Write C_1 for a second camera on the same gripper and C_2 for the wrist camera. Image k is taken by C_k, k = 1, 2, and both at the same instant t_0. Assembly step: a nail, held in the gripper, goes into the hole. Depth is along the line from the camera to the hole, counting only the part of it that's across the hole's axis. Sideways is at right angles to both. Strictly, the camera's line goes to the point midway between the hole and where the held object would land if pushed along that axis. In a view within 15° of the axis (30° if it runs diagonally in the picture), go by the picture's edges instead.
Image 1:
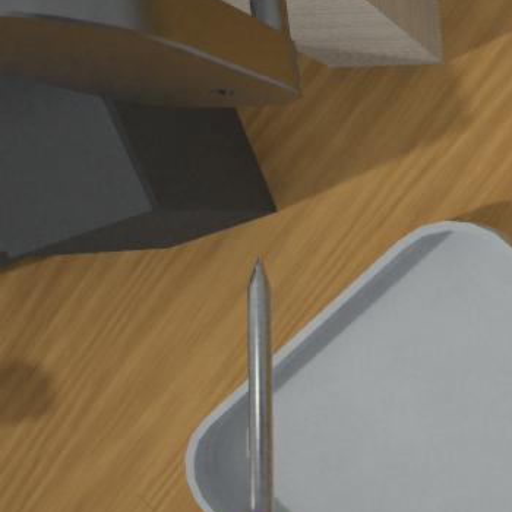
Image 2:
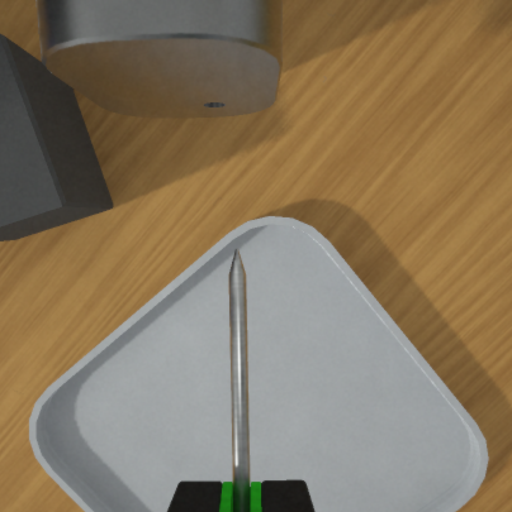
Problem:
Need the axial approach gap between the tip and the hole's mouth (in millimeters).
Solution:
25.2

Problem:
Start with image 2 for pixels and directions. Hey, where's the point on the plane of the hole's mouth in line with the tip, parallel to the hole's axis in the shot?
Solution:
(233, 101)

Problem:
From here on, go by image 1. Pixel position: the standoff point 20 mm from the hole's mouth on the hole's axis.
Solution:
(243, 225)

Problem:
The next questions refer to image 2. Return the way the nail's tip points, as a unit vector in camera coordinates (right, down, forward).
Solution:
[-0.02, -1.00, 0.01]

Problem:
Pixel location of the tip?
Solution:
(236, 248)

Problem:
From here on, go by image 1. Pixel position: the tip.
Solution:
(259, 258)

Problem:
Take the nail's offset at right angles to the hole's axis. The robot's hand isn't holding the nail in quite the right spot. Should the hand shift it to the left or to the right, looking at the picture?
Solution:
It should shift it to the left.

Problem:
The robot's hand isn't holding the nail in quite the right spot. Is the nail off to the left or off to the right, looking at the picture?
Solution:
It's off to the right.

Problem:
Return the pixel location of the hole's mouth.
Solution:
(223, 92)

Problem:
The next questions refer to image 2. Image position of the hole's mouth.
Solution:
(214, 105)

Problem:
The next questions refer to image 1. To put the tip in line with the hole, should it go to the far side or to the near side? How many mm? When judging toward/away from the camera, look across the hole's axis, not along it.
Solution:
3.8 mm to the far side

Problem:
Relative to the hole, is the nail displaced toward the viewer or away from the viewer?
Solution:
Toward the viewer

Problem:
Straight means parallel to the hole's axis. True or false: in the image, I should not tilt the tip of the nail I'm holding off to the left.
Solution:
False

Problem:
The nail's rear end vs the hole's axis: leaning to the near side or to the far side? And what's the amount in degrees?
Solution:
9° to the near side

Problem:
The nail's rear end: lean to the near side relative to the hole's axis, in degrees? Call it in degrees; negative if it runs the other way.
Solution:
9

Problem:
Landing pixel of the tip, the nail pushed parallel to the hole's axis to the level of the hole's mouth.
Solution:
(234, 88)

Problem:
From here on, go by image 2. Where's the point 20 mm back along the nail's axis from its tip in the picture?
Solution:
(239, 359)

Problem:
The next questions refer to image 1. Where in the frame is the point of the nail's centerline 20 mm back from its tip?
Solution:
(260, 386)
